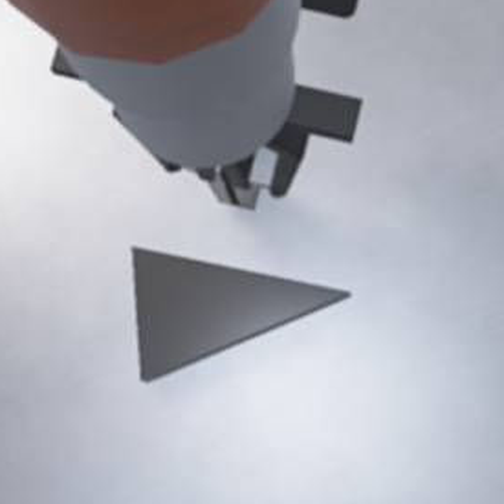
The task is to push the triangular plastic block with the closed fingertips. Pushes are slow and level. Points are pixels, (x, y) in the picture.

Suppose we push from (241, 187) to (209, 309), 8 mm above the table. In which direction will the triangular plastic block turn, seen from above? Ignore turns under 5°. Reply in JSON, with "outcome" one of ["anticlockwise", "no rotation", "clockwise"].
{"outcome": "no rotation"}

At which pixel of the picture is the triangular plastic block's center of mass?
(210, 308)

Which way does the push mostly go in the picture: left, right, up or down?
down
